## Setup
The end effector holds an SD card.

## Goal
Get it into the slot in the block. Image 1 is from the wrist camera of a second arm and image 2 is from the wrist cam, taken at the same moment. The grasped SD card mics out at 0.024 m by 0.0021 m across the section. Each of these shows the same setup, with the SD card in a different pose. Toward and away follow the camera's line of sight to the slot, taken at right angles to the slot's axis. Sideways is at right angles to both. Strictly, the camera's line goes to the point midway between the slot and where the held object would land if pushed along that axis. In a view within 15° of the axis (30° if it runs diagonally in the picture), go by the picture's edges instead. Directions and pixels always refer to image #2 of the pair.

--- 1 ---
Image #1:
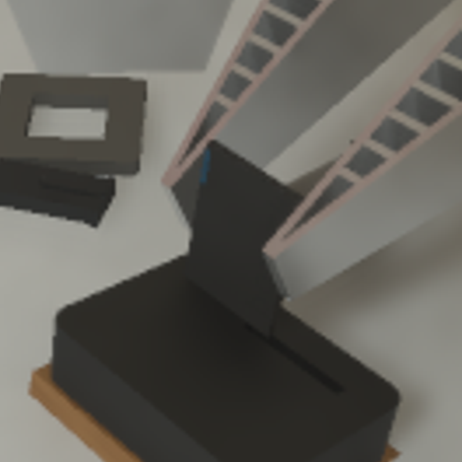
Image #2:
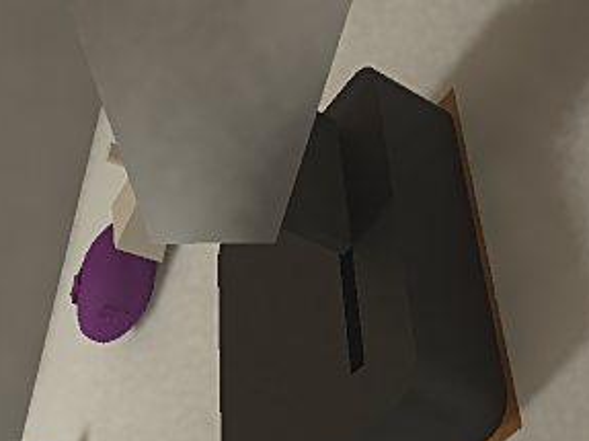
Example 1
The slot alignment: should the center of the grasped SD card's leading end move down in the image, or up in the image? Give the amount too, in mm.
11.8 mm down
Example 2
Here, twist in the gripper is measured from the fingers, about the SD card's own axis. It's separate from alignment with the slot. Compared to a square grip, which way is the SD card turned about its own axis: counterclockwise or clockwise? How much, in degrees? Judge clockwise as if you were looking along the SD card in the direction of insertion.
0°
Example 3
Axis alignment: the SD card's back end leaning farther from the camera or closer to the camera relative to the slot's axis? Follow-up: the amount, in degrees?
1° closer
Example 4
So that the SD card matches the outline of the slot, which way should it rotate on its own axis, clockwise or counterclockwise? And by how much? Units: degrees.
0°

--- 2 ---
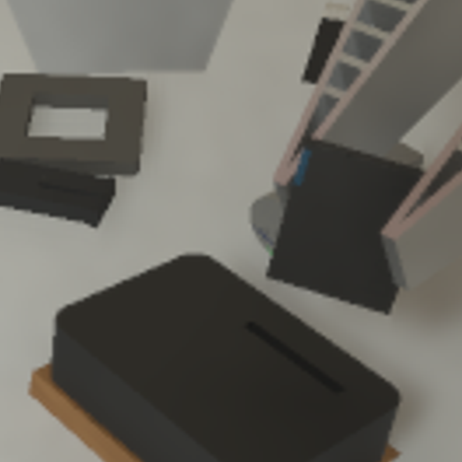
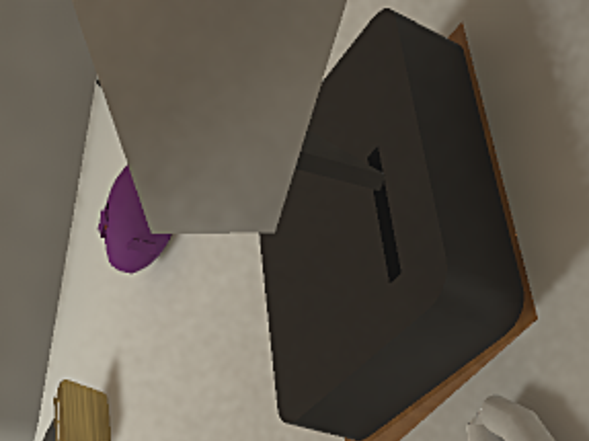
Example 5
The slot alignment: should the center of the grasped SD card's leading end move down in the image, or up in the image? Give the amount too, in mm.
4.8 mm down
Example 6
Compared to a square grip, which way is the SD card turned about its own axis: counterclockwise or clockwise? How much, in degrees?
30° counterclockwise
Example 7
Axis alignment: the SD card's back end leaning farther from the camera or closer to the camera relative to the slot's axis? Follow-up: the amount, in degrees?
4° closer
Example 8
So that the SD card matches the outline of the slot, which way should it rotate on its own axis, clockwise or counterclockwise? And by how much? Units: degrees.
33° clockwise

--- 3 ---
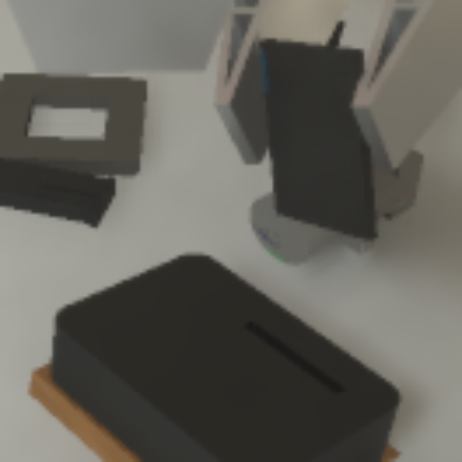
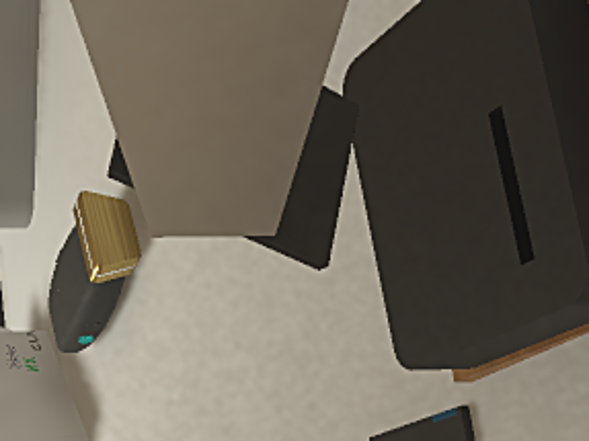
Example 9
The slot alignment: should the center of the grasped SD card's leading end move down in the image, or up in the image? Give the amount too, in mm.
2.7 mm up
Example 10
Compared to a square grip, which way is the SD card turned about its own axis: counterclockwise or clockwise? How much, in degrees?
24° clockwise
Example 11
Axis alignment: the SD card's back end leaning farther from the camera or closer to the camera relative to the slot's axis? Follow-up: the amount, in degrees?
11° farther
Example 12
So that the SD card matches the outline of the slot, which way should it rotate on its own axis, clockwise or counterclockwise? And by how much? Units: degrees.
8° counterclockwise
